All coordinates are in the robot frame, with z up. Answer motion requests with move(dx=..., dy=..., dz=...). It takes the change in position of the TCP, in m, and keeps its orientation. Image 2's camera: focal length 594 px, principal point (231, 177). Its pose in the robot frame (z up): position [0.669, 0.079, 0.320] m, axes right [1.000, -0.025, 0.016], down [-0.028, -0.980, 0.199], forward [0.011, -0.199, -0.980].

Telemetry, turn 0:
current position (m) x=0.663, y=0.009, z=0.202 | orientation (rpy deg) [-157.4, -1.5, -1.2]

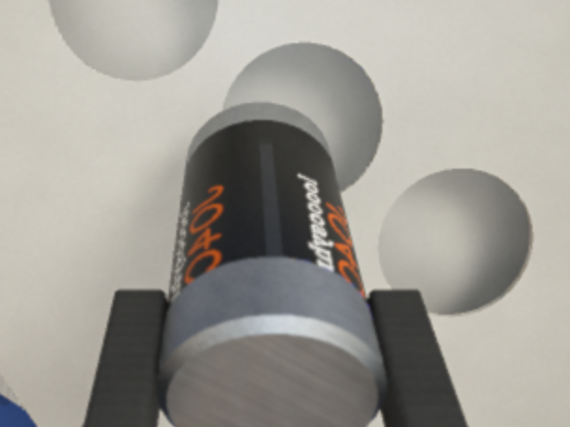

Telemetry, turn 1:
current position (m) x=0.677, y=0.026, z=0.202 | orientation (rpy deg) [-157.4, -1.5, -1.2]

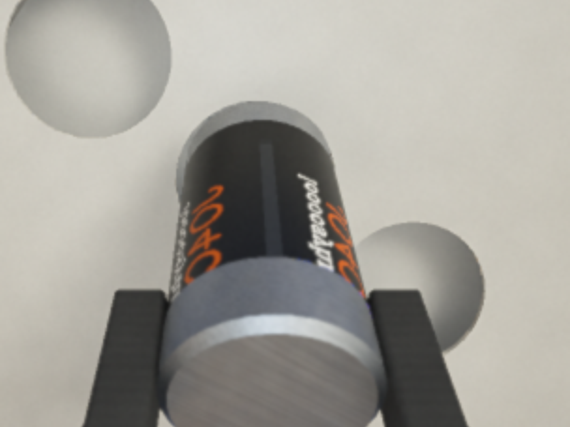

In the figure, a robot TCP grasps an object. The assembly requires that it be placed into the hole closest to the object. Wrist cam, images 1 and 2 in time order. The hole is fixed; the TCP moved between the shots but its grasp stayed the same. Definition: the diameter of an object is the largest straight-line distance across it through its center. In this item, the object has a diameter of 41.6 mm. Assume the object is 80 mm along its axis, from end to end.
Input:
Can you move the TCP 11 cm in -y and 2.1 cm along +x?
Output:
move(dx=0.021, dy=-0.110, dz=0.000)
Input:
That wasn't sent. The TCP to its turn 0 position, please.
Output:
move(dx=-0.014, dy=-0.017, dz=0.000)
